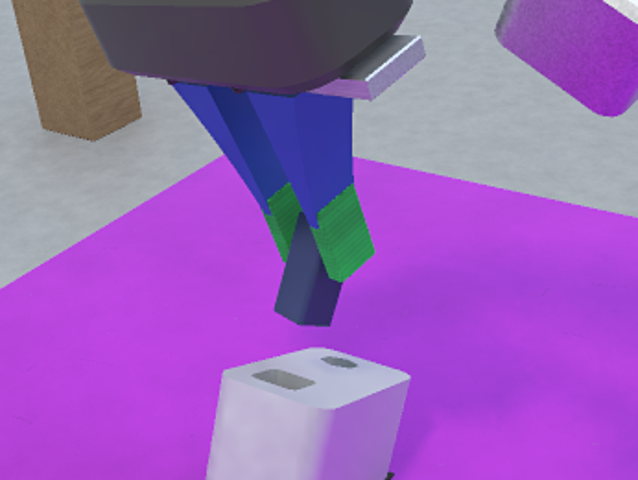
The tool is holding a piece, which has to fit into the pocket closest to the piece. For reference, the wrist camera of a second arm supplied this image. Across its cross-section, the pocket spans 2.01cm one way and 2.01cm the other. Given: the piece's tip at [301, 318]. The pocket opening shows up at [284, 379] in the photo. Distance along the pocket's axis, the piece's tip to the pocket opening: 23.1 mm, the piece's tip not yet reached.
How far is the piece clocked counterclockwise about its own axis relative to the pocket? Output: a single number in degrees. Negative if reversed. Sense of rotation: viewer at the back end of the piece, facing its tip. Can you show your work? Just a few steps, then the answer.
Across its tip, its midline runs from [287, 310] to [316, 326]
Matched to the pocket, that would run from [283, 310] to [320, 326]
So it's rolled about 19° clockwise
Answer: -19

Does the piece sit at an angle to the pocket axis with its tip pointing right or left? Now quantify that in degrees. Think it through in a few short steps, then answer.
Tip at [301, 318]
20 mm back along its center line: [316, 266]
If it were straight, that would be at [311, 265]
The difference has a component of 4.4 px right
At about 2.74 px/mm, that's 4.4 / 2.74 = 1.6 mm
Its back end leans asin(1.6 / 20) = 5° that way, so its tip points left
Answer: 5° left
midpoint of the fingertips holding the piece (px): [328, 257]
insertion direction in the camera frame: [-0.17, 0.93, 0.33]
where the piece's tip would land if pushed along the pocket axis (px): [290, 377]
